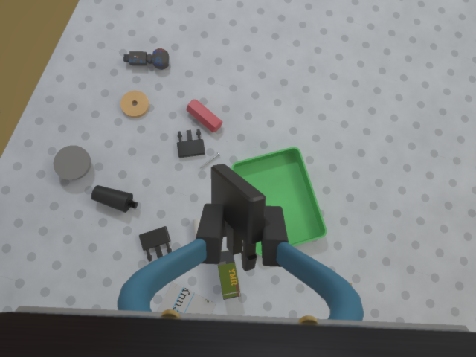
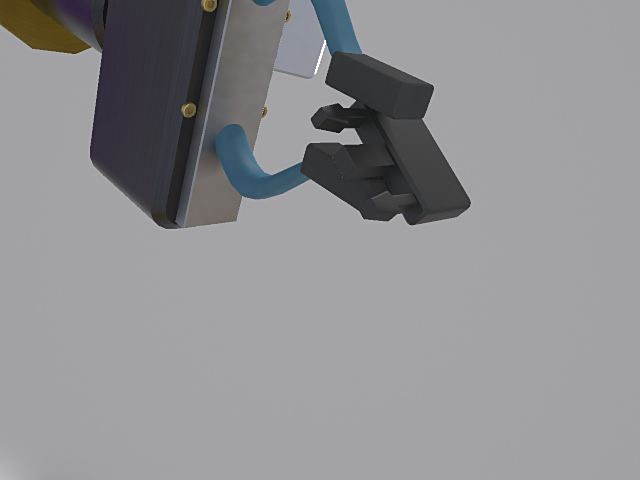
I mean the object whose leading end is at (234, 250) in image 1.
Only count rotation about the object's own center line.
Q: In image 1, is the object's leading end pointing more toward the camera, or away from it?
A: Away
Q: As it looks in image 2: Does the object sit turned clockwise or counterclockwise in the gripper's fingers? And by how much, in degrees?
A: Clockwise, 30°
